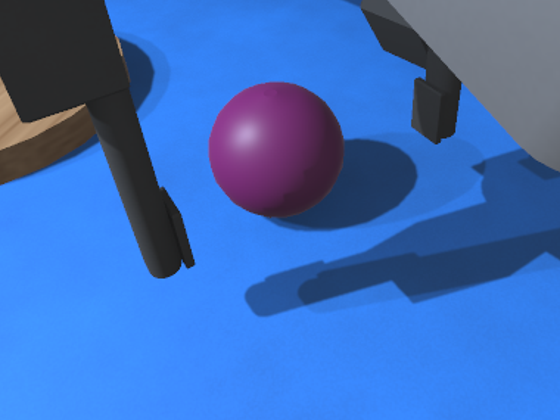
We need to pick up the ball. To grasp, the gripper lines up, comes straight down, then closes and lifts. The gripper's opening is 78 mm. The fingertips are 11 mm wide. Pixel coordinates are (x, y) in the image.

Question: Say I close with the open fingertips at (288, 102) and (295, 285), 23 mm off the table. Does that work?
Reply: Yes
